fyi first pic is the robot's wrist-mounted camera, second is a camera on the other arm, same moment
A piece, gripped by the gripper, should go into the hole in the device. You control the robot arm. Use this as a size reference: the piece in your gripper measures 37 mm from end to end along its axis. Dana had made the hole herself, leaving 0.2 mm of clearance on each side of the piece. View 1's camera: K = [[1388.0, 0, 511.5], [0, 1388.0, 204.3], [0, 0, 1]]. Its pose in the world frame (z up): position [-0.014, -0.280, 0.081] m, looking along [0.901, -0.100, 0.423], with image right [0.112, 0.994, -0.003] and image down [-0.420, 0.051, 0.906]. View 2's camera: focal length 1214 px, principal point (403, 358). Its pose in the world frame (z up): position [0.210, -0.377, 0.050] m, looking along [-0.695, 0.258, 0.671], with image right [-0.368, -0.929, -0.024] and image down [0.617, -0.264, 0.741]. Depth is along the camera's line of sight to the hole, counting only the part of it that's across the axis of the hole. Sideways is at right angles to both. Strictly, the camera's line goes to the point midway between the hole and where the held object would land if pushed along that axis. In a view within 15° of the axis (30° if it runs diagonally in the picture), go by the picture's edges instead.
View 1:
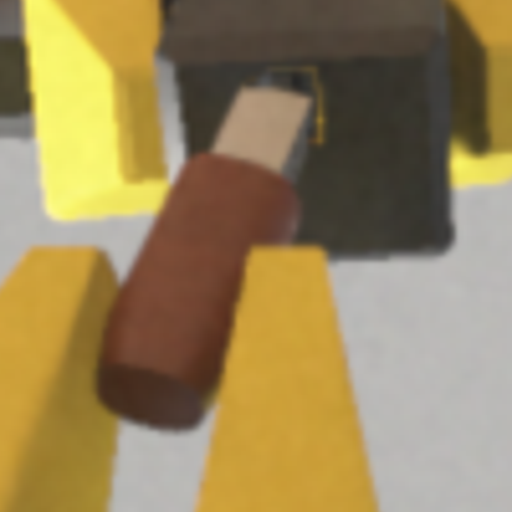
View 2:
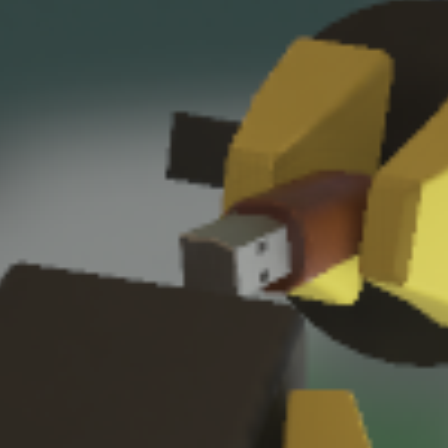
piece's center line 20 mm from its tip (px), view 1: (213, 254)
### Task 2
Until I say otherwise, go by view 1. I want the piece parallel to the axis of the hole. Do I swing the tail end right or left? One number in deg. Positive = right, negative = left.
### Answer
9.2
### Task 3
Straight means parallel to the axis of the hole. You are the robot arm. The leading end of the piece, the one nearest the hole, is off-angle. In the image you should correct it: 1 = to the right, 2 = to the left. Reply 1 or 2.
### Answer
2
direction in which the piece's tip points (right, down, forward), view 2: [-0.40, 0.31, -0.86]
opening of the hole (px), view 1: (282, 107)
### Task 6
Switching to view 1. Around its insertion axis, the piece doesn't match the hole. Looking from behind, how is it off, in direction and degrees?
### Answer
Clockwise by 11.4°
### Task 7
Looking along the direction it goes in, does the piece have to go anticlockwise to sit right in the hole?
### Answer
Yes
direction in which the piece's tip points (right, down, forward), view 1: [0.17, -0.70, 0.70]
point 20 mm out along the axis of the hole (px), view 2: (240, 225)
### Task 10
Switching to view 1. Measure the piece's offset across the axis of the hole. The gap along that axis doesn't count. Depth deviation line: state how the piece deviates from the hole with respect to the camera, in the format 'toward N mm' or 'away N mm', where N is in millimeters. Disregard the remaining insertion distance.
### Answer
toward 2 mm
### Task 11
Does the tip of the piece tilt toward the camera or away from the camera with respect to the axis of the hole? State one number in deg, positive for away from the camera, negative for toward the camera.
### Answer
-22.1
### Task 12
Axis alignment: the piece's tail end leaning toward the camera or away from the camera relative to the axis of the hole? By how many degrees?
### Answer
22.1 degrees away
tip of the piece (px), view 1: (275, 116)
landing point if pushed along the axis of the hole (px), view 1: (280, 89)
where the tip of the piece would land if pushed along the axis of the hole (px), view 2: (186, 315)
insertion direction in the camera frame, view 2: [-0.18, 0.64, -0.74]
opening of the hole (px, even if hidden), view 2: (187, 330)
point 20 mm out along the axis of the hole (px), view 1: (268, 183)
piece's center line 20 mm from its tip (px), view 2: (294, 232)
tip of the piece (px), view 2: (208, 272)
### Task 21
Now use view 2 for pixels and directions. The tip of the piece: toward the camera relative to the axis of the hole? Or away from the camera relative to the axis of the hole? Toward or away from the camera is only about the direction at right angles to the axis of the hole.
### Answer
toward
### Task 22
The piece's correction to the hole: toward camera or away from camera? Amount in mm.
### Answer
Away from camera, 2 mm.
